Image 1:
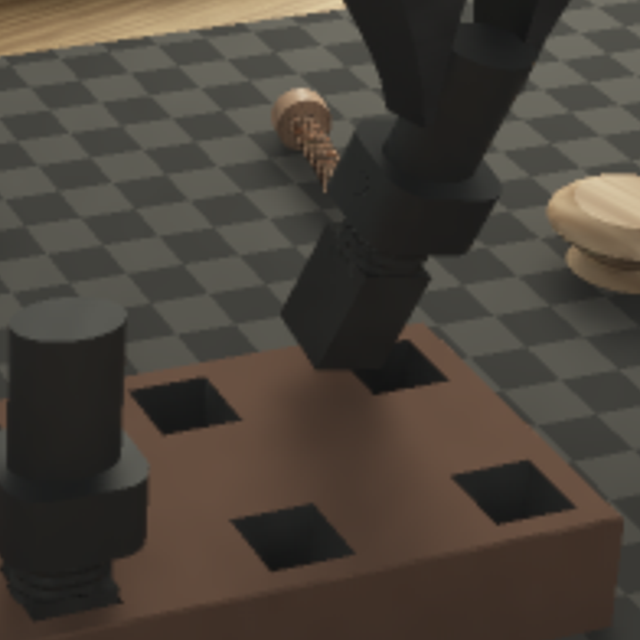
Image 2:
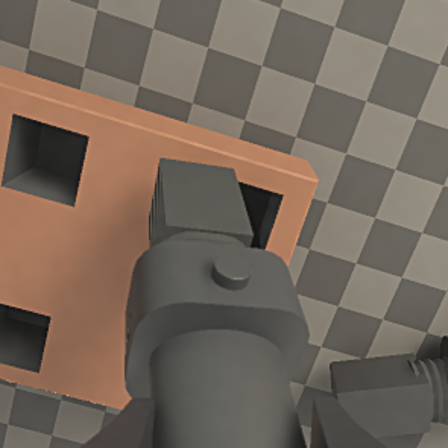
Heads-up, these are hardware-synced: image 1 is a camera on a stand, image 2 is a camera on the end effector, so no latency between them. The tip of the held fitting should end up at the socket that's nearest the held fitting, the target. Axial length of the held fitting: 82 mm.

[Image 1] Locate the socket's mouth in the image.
(391, 366)
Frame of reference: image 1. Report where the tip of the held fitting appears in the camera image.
(329, 343)
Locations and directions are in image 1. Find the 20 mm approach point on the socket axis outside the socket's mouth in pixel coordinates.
(398, 285)
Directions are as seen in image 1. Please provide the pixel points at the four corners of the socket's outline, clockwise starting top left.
(333, 352), (408, 338), (450, 380), (373, 395)
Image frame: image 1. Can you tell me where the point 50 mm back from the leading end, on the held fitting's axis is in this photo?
(424, 167)
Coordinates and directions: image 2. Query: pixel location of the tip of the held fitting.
(190, 192)
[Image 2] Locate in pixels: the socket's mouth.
(237, 218)
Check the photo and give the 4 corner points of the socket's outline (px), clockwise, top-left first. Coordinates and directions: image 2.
(212, 173), (284, 195), (261, 261), (193, 241)
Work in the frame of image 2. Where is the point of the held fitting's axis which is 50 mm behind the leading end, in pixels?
(215, 351)
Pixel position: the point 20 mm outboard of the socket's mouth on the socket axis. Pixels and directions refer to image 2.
(237, 244)
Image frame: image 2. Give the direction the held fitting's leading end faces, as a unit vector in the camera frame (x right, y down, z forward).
[-0.16, -0.62, 0.77]
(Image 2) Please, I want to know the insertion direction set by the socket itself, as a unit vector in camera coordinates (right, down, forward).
[0.00, -0.34, 0.94]
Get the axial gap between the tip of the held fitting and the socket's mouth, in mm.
6 mm
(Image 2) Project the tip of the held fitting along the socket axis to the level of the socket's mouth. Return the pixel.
(192, 187)
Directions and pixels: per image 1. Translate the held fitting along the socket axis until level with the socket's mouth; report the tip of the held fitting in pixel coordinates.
(327, 366)
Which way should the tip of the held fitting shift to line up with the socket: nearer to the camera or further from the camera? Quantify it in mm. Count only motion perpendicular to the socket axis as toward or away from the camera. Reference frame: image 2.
Further, 6 mm
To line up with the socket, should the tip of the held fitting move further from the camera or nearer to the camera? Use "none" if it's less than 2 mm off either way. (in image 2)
Further
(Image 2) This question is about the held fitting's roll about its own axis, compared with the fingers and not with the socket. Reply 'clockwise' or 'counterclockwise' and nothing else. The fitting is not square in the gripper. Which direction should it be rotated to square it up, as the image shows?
counterclockwise
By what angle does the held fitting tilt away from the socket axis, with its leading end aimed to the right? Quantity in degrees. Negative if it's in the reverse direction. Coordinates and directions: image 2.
-12
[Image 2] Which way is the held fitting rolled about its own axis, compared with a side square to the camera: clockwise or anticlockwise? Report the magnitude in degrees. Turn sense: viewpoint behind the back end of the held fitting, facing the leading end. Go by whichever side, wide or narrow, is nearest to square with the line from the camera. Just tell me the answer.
Clockwise, 19 degrees
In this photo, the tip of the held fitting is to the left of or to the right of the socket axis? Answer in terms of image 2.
Left
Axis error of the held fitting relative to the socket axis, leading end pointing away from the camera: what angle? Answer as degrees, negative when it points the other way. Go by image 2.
-17
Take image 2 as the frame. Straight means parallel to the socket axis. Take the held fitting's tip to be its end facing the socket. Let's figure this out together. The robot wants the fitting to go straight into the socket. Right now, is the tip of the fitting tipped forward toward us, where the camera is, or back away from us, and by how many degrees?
Forward toward us, 17 degrees.
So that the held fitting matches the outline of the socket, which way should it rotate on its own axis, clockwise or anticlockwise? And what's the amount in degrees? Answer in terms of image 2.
Clockwise, 4 degrees
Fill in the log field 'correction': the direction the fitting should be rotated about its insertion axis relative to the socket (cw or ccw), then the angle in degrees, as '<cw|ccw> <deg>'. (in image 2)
cw 4
